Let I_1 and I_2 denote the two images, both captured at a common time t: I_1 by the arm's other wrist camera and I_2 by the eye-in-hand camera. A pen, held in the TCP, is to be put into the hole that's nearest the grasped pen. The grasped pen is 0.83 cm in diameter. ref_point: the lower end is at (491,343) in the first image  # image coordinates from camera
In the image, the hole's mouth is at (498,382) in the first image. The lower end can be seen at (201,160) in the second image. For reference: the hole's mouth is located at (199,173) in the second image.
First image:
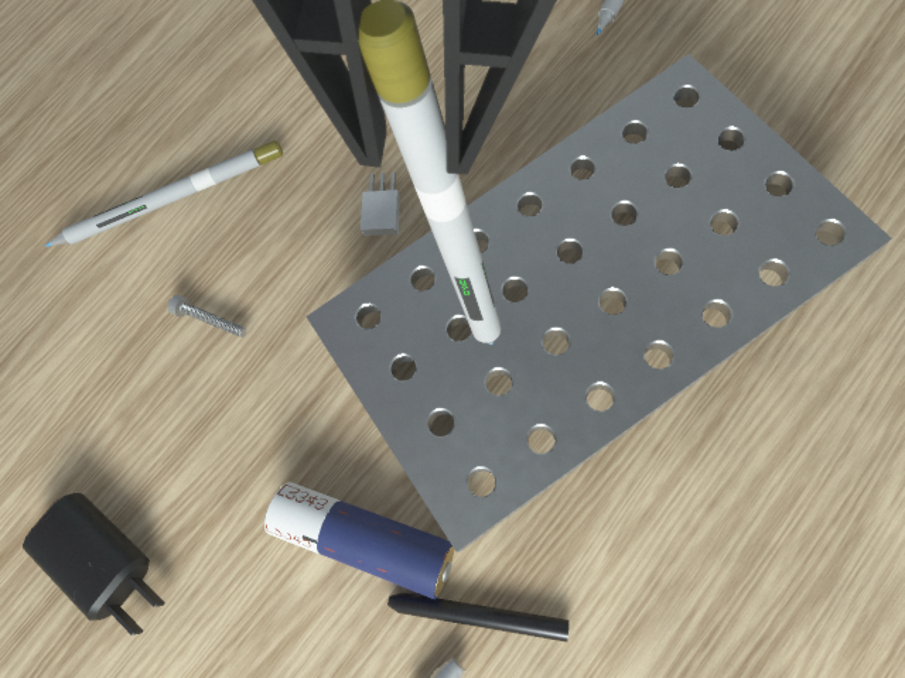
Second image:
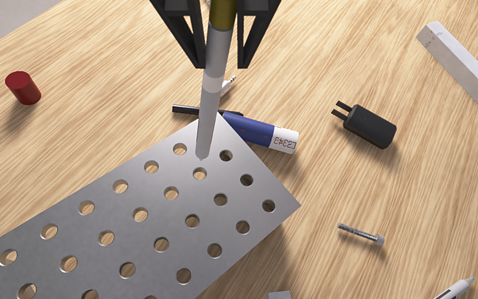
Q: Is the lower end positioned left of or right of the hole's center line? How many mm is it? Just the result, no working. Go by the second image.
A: 0 mm
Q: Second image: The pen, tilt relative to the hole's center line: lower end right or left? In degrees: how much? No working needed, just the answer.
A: Left, 1.1°
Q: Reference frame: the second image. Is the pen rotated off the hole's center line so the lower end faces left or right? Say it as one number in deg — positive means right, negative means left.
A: -1.1
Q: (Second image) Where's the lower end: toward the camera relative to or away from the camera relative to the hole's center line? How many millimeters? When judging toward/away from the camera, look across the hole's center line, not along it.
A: Toward, 4 mm
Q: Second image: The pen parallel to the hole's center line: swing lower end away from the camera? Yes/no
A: No
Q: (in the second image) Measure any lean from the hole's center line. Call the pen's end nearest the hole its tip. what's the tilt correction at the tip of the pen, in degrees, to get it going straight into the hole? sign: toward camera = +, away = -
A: +2.3°
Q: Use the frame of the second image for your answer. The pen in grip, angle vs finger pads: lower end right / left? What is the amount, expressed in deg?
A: Left, 9.5°
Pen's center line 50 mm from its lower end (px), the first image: (466,270)
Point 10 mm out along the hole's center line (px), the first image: (496,374)
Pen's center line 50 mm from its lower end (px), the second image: (206,120)
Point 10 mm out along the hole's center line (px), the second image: (200,167)
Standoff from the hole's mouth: 31 mm
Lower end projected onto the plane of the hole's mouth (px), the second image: (199,178)
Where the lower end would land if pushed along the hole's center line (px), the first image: (500,370)
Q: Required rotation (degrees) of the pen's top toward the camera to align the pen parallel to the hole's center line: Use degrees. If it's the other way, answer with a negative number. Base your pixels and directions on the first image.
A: 2.5
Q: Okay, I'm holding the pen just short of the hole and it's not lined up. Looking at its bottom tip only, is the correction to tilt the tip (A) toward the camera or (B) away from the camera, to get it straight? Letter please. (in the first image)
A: B
